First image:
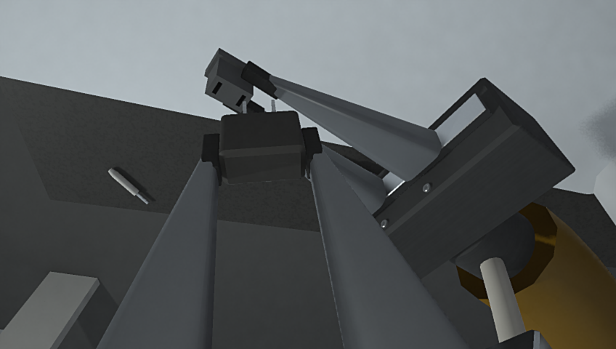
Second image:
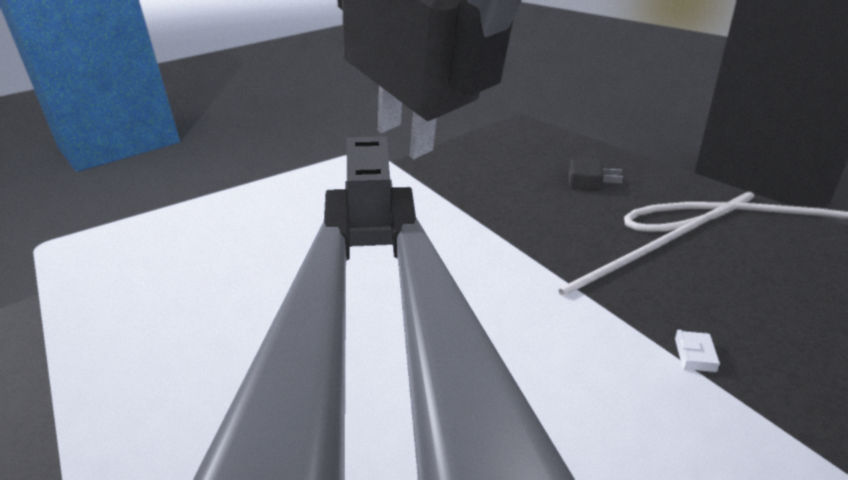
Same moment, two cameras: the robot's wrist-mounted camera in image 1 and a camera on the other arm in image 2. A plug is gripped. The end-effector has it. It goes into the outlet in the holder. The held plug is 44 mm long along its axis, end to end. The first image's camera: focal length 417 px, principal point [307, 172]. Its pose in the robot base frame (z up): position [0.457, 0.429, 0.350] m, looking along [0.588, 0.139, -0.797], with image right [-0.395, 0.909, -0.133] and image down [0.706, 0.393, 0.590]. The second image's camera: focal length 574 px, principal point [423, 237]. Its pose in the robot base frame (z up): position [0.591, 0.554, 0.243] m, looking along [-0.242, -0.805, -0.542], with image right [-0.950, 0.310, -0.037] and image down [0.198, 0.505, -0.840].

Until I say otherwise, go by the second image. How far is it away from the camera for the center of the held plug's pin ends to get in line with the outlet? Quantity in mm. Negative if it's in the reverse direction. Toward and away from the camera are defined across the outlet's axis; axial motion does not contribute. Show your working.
The second image: tip at [404, 141], outlet at [367, 157]
The first image: tip at [259, 106], outlet at [229, 94]
Let g be the gap along the axis, d the offset away from the second image's camera, and s the offset to the right in the second image
s ≈ 9.9 mm
In the second image it looks 3.8 mm out along the axis: 0.79 g + 0.61 d - 0.02 s = 3.8
In the first image it looks 13.7 mm across the axis (right is positive): -0.9 d + 0.43 s = 13.7
Solving: g = 13.2 mm, d = -10.5 mm
So: 10.5
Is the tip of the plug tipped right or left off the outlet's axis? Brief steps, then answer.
Tip at [404, 141]
30 mm back along its center line: [412, 28]
If it were straight, that would be at [406, 26]
The difference has a component of 6.3 px right
At about 4.65 px/mm, that's 6.3 / 4.65 = 1.4 mm
Its rear end leans asin(1.4 / 30) = 3° that way, so its tip points left
So: Left
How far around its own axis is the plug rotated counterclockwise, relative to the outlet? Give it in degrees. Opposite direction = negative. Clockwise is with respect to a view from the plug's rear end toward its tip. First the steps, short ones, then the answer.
Across its tip, its midline runs from [395, 145] to [414, 136]
Matched to the outlet, that would run from [392, 141] to [417, 141]
So it's rolled about 35° counterclockwise
So: 35
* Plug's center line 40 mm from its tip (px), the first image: [263, 161]
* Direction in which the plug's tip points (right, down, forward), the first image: [-0.13, -0.65, 0.75]
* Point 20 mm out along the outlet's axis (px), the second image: [365, 95]
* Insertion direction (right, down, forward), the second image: [-0.04, 0.70, 0.71]
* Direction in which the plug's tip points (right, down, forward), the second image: [-0.08, 0.68, 0.73]
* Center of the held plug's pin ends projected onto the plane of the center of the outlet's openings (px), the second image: [404, 181]
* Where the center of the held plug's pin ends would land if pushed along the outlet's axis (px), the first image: [259, 90]
